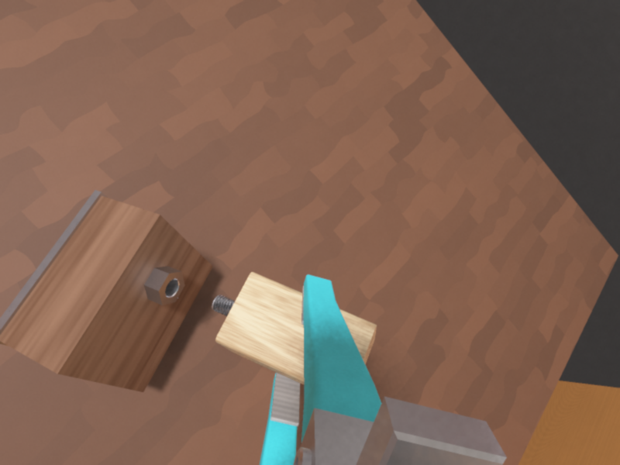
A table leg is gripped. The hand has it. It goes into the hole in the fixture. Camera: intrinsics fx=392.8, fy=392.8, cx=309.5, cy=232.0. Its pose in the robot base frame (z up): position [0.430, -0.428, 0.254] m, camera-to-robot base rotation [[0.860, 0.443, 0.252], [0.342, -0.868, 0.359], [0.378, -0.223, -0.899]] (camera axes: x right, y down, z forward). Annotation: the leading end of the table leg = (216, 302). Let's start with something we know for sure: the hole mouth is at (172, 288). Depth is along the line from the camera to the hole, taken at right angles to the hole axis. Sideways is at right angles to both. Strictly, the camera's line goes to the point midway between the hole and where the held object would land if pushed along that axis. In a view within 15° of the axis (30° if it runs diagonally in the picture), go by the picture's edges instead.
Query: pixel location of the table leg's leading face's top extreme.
(220, 294)

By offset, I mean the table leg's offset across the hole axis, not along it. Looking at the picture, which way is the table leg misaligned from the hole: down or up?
Up

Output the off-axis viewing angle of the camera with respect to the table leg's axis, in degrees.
65.2 deg

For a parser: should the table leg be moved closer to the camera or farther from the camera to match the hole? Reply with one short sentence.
It should be moved closer to the camera.

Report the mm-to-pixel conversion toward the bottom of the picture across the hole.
2.2

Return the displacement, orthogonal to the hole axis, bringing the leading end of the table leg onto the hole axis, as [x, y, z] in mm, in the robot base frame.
[-1.6, -1.8, 2.0]

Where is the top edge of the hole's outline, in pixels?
(176, 279)

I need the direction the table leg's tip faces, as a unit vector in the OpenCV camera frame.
[-0.90, -0.32, 0.28]

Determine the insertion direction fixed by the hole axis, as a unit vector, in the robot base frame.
[-0.80, 0.05, -0.59]

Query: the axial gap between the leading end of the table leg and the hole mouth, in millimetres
23.3 mm

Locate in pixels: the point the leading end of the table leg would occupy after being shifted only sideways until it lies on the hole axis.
(212, 304)

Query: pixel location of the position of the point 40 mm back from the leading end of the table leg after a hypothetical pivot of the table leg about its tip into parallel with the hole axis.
(294, 333)

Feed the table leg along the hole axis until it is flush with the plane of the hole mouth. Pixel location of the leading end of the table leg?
(176, 286)

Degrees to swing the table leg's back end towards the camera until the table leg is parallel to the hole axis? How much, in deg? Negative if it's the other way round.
+4.6

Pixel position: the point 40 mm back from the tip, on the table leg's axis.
(294, 336)

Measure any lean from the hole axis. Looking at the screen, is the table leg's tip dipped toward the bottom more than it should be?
No
